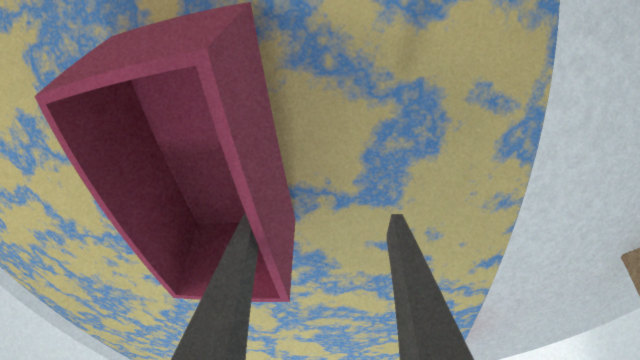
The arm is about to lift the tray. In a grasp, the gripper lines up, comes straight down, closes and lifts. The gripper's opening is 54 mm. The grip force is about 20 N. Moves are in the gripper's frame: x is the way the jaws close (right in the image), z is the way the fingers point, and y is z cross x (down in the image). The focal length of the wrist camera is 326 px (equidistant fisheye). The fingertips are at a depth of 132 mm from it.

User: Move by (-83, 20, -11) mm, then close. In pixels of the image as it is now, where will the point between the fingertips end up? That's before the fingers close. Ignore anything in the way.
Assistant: (148, 264)

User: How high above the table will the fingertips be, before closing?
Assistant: 54 mm

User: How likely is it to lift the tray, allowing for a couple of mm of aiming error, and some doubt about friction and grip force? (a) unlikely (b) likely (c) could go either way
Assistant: c

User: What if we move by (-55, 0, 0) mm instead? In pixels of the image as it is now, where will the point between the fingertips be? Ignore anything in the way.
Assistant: (194, 222)

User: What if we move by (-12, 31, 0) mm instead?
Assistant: (297, 265)

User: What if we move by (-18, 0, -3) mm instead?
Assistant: (278, 229)

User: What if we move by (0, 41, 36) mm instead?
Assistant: (323, 221)
